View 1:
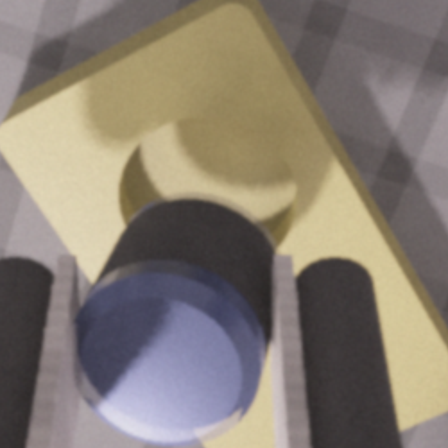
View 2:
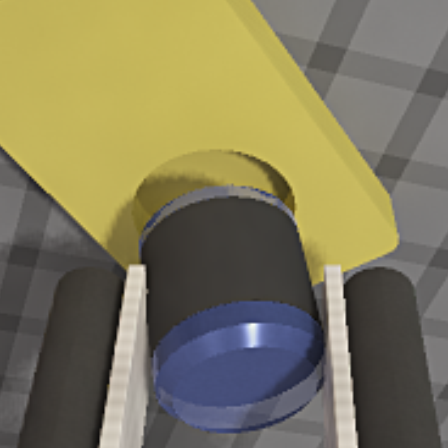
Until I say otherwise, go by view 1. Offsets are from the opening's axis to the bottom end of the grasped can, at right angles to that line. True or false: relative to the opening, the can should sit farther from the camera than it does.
False
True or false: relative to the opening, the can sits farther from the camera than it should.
True
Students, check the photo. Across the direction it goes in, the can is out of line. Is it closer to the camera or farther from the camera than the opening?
Farther
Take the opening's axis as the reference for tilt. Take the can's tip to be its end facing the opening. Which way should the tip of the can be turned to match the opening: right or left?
Left
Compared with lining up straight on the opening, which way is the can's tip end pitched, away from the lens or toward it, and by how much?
Away from the lens, 2°
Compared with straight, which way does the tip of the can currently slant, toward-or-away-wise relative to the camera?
Away from the camera
